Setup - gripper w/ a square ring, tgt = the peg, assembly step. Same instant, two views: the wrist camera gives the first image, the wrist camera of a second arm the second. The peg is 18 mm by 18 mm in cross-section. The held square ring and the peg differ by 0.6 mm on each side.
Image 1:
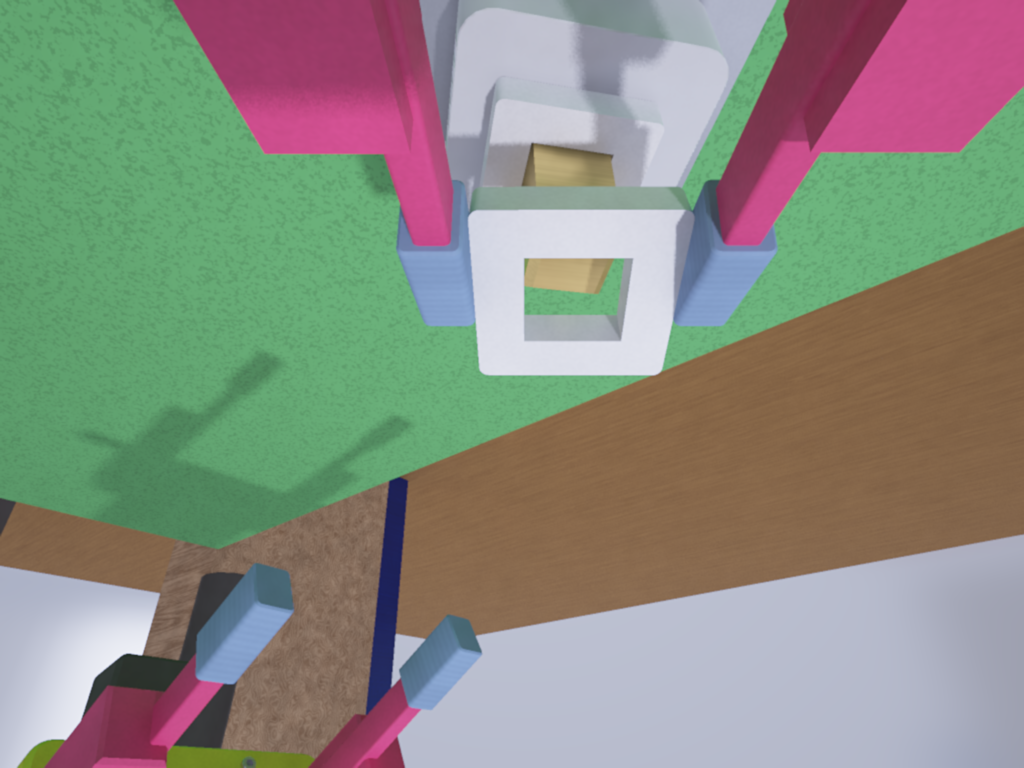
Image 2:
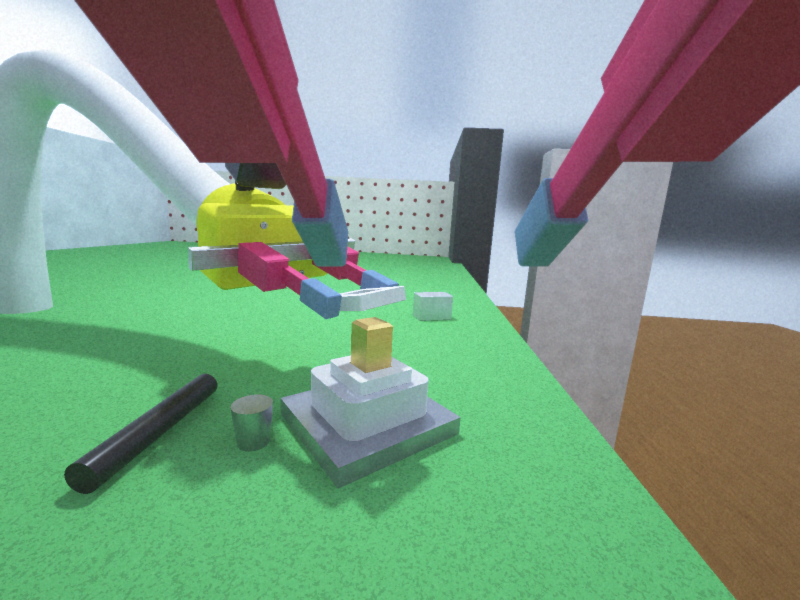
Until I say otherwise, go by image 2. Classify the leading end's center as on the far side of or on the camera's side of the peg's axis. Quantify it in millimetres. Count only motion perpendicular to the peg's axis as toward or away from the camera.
Far side, 4.3 mm
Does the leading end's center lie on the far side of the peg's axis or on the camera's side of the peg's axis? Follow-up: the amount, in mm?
Far side, 4.3 mm
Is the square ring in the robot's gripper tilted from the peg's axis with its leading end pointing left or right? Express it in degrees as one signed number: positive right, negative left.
10
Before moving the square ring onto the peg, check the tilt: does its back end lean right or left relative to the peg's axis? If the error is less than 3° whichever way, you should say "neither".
Left
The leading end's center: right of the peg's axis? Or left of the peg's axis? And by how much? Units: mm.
Left, 5.1 mm
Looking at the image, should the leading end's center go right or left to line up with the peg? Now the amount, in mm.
Right, 5.1 mm
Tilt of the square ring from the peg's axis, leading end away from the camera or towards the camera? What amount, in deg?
Towards, 8°
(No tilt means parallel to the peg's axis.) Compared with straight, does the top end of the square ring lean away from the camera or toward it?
away
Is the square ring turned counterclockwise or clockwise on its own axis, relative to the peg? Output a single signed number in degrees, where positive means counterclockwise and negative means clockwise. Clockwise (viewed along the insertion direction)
11
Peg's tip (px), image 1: (571,268)
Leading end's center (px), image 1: (572,276)
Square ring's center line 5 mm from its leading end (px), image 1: (574,291)
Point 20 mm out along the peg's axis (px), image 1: (579,343)
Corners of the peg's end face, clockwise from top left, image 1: (546,240), (613,248), (593,293), (532,287)
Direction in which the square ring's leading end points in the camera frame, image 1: [0.01, -0.70, 0.71]
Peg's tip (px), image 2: (372,321)
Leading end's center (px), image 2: (364,305)
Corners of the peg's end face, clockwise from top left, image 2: (356,319), (375,316), (388,322), (368,325)
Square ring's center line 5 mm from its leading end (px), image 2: (362,297)
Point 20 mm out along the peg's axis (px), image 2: (373,288)
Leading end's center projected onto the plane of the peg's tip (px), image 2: (363,318)
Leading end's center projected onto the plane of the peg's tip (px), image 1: (569,245)
